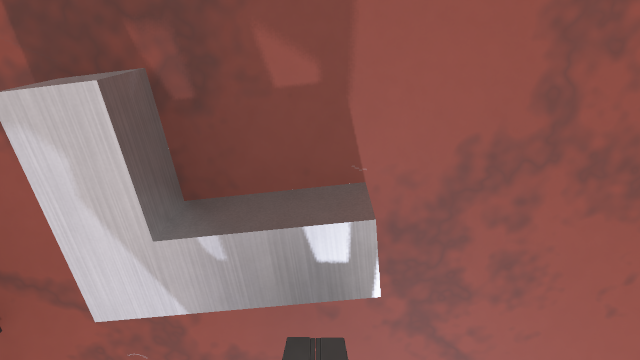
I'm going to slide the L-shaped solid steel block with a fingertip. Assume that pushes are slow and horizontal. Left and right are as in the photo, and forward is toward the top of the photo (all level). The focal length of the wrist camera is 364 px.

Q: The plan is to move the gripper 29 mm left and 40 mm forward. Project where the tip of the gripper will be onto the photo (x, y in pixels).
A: (226, 271)

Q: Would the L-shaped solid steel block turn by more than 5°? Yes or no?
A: No

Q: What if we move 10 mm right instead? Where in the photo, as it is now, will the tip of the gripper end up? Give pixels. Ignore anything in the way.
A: (342, 359)

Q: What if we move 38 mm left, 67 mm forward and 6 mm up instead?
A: (180, 207)
